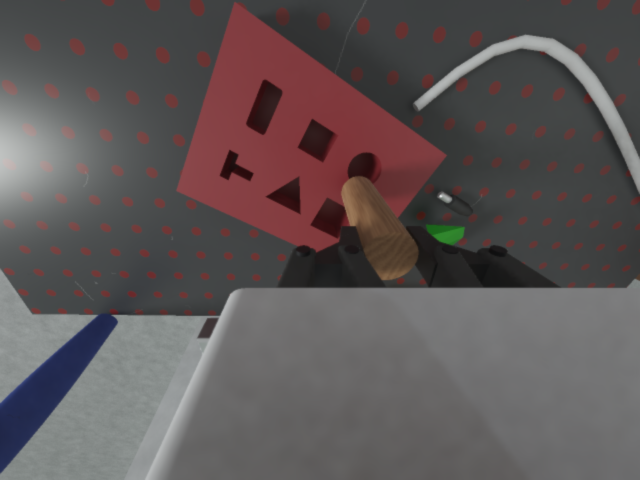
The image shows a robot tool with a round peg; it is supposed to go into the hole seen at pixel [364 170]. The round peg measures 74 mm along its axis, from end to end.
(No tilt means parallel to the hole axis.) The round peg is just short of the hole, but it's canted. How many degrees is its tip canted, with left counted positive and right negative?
-3°
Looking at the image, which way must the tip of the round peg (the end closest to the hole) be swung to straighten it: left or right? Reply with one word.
left
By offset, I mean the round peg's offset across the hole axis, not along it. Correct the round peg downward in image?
No
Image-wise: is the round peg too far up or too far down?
Too far down
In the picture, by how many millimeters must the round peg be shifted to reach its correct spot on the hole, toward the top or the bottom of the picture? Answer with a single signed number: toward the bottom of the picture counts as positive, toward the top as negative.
-11.3 mm
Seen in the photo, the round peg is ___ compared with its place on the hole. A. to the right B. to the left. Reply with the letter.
B
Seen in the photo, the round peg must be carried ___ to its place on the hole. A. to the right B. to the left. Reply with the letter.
A
